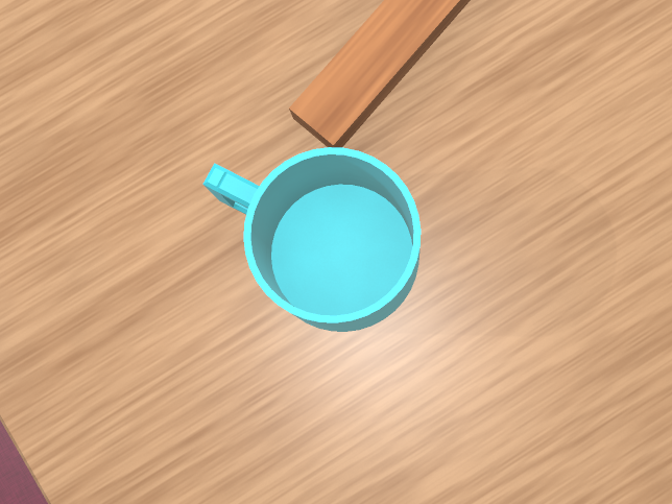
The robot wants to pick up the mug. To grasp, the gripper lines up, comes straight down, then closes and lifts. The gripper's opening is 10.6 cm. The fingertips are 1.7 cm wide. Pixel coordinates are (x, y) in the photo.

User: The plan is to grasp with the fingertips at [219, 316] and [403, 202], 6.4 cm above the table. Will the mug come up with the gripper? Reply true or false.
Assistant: false
